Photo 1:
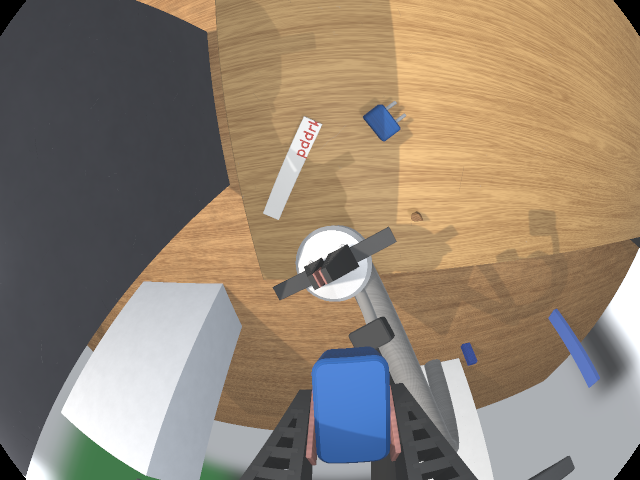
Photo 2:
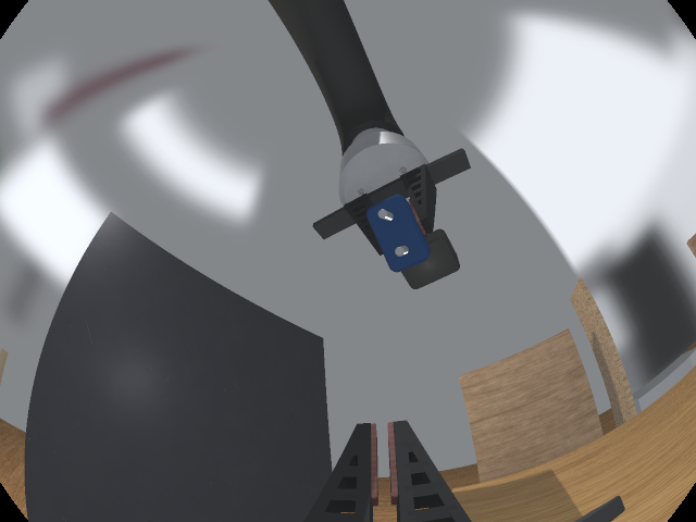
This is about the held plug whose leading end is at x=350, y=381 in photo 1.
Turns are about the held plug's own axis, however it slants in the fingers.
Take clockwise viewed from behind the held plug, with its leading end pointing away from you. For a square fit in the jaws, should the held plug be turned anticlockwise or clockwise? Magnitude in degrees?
0 degrees
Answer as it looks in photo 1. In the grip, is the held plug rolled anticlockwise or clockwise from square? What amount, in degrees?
0 degrees
